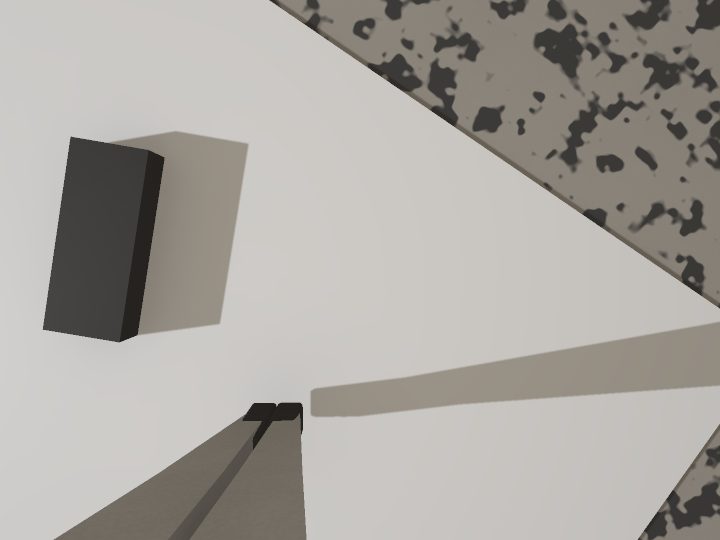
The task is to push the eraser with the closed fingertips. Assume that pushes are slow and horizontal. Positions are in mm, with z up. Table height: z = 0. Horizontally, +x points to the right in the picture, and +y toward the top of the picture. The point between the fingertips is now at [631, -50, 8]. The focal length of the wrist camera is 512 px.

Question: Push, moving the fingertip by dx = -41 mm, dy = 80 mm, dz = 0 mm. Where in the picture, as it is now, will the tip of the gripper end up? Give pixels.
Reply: [137, 148]

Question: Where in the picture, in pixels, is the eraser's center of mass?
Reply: [105, 240]

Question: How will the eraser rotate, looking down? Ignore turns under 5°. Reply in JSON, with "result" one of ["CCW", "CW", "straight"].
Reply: {"result": "CCW"}

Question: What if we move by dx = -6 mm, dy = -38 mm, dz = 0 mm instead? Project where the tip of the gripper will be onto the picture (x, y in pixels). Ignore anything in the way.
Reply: [259, 539]

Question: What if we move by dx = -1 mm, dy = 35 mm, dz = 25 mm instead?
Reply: [257, 310]

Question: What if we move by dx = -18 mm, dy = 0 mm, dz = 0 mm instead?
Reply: [216, 417]

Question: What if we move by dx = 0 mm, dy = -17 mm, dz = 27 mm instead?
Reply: [261, 520]
